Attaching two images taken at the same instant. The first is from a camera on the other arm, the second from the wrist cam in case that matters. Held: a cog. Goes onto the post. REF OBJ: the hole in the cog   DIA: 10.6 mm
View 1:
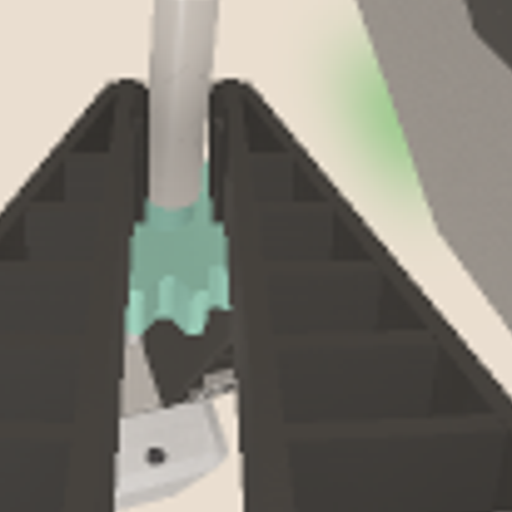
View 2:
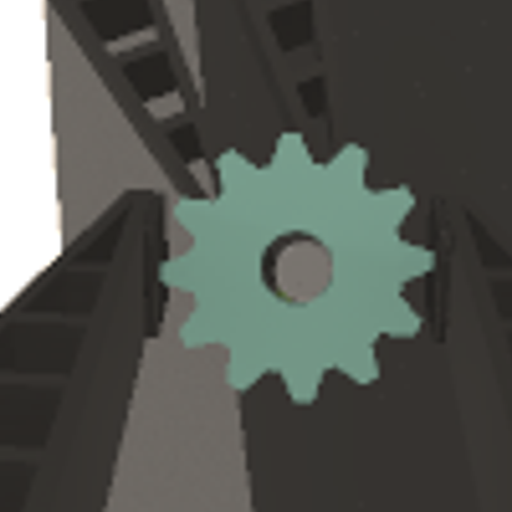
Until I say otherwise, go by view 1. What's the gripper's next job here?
Shift the cog 1 mm right and 1 mm farther from the camera. Then slide it straight on.
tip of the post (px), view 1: [170, 192]
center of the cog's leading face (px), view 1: [162, 208]
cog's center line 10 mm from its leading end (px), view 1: [159, 251]
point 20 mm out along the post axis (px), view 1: [163, 276]
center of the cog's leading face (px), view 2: [297, 267]
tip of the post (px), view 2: [305, 271]
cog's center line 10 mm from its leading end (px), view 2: [297, 267]
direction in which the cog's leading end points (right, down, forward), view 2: [-0.01, 0.18, 0.98]
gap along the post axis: 3 mm
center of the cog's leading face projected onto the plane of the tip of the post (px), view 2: [297, 268]
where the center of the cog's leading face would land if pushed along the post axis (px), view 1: [163, 196]
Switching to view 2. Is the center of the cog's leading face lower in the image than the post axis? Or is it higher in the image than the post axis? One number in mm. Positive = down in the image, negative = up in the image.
-1
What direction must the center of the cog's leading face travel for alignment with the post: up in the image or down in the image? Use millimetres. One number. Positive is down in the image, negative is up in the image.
1
